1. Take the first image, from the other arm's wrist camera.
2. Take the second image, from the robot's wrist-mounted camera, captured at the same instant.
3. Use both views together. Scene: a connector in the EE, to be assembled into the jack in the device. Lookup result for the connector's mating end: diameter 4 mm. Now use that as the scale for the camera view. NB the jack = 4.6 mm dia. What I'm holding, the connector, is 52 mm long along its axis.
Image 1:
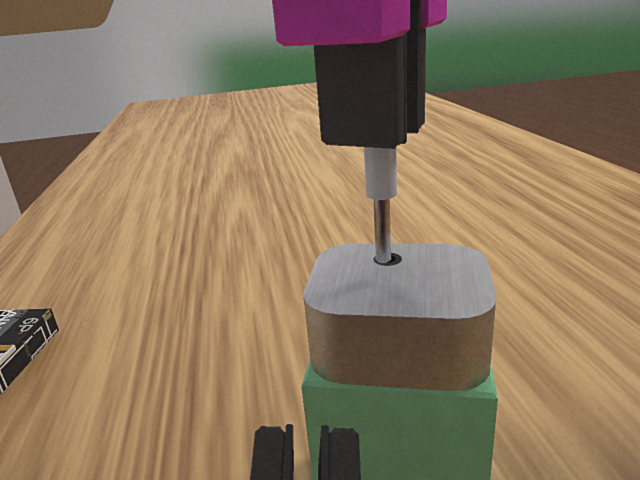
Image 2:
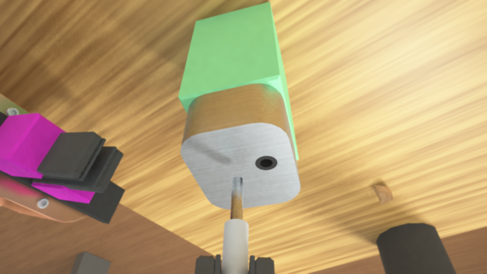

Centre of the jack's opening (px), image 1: (387, 259)
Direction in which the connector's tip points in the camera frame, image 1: [0.08, 0.90, 0.43]
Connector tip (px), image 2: (237, 178)
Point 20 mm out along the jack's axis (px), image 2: (269, 212)
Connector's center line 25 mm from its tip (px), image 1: (380, 166)
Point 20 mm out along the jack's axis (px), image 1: (386, 191)
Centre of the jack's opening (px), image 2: (266, 163)
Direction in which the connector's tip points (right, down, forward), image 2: [0.01, -0.71, 0.70]
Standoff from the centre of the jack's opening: 5.1 mm
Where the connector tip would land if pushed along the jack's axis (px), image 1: (383, 277)
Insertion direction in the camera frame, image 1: [0.08, 0.90, 0.42]
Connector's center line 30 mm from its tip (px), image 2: (235, 263)
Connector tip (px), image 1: (383, 260)
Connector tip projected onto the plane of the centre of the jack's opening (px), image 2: (237, 167)
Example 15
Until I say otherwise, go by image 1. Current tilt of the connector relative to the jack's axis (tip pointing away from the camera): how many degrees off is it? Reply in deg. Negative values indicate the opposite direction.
+1
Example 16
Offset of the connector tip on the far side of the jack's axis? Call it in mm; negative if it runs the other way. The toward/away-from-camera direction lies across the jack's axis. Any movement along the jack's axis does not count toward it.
-10.3
